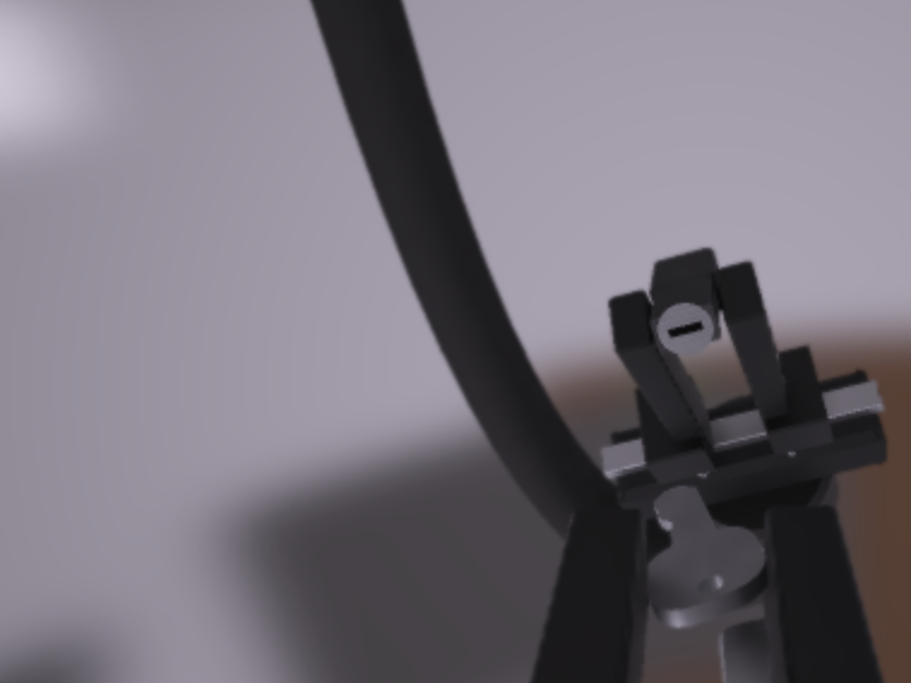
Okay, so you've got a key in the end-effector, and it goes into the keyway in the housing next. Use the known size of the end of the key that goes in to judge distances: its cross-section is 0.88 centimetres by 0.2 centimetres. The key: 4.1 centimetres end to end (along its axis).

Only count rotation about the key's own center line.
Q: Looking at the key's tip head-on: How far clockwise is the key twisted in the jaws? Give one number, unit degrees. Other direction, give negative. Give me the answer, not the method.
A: 17
